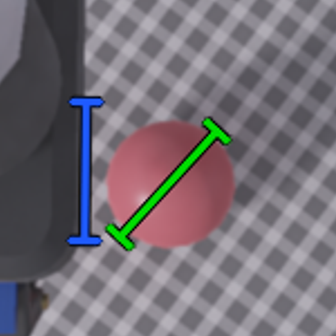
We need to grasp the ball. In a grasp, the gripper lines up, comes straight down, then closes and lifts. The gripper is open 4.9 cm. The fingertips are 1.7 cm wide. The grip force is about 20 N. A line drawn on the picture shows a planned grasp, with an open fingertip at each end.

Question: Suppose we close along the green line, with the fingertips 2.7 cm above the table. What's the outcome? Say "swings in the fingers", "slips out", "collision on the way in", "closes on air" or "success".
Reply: success
